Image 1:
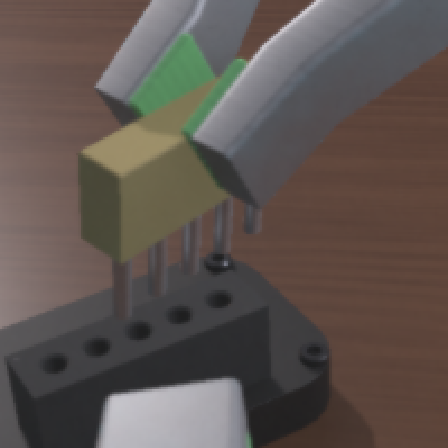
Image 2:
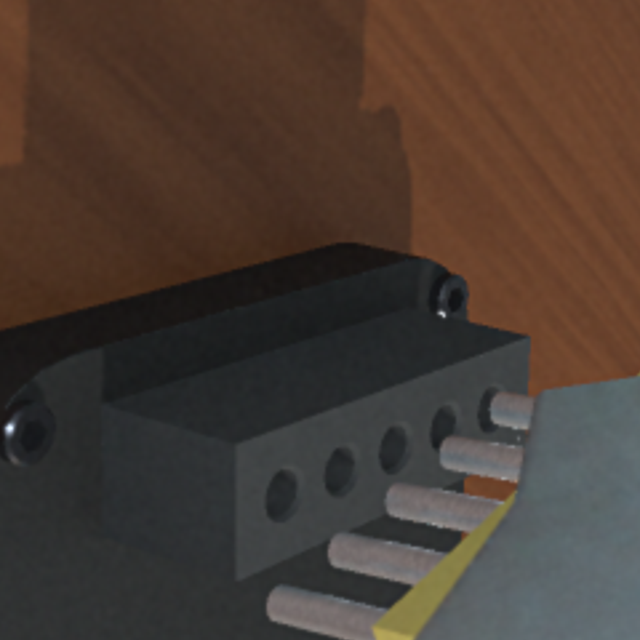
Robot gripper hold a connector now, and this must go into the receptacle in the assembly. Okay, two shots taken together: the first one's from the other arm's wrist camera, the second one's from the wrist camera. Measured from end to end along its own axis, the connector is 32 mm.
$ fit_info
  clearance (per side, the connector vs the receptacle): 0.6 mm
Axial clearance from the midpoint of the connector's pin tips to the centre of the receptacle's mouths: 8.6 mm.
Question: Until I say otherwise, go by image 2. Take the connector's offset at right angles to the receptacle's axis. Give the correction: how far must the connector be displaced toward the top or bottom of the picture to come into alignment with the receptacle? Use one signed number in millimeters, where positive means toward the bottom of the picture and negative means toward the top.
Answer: -4.5 mm
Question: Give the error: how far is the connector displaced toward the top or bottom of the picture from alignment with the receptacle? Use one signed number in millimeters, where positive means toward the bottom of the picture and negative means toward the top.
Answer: +4.5 mm
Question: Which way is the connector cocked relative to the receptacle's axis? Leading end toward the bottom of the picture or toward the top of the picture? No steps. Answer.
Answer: Down
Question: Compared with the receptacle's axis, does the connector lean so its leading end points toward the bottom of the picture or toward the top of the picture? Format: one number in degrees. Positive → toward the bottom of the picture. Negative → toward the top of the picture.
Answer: +4
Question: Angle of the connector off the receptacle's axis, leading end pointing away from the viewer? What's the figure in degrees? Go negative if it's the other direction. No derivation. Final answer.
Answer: +5
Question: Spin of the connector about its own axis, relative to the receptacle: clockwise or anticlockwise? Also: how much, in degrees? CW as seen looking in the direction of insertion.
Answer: Anticlockwise, 18°
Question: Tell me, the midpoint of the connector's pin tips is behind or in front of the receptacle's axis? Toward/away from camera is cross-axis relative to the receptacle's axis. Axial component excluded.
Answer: In front
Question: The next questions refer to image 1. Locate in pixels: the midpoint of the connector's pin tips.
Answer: (189, 269)
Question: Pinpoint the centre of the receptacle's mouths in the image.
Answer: (138, 330)
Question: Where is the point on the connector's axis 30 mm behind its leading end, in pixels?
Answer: (194, 119)
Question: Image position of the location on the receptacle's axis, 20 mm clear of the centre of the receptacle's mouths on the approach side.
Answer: (127, 234)
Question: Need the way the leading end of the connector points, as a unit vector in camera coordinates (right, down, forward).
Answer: [-0.02, 0.75, 0.66]
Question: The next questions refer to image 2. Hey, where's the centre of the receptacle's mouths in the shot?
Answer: (396, 447)
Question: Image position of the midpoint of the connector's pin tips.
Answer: (397, 499)
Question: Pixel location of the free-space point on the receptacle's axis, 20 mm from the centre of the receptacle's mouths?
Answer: (569, 496)
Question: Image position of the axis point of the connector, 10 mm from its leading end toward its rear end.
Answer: (484, 516)
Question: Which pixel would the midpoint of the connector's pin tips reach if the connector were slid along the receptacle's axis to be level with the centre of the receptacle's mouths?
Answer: (323, 477)
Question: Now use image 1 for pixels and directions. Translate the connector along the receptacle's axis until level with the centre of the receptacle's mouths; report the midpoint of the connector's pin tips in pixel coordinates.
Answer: (193, 309)
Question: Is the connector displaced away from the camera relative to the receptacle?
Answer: Yes
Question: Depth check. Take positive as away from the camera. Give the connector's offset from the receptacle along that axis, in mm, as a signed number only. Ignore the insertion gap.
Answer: +4.4
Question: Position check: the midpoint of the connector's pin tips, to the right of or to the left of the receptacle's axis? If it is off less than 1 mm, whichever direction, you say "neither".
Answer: Right
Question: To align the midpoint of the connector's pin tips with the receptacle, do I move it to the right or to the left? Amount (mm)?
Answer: Left, 9.8 mm
